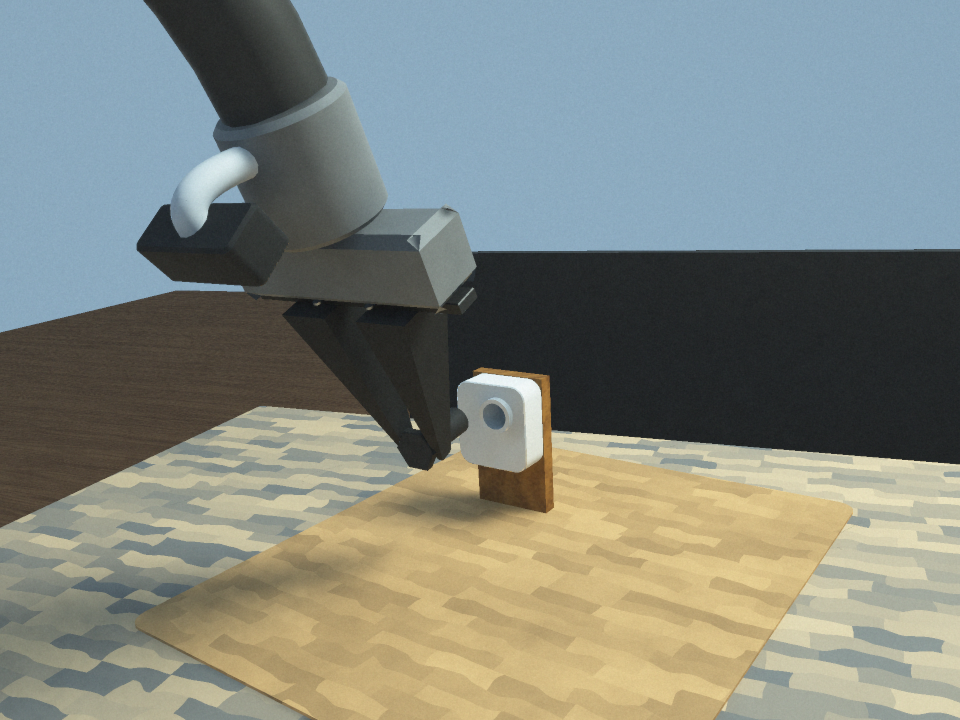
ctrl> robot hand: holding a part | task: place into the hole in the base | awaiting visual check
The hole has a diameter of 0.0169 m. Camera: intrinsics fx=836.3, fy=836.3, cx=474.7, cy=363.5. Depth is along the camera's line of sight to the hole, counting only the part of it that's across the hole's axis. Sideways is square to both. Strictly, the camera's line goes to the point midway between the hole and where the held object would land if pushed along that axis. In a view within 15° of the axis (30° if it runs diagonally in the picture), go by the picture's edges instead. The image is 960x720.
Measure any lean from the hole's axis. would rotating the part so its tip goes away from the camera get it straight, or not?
yes
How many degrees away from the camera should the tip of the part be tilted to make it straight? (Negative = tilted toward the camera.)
4°
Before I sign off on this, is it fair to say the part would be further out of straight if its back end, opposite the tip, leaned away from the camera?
Yes
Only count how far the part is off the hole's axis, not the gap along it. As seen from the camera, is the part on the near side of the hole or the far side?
near
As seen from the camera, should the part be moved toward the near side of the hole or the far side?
far
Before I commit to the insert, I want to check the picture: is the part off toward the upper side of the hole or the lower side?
It's off toward the upper side in the picture.
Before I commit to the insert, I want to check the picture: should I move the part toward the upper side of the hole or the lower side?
Move it toward the lower side in the picture.
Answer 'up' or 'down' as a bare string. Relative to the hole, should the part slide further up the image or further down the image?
down
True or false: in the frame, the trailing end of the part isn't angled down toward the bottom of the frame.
False
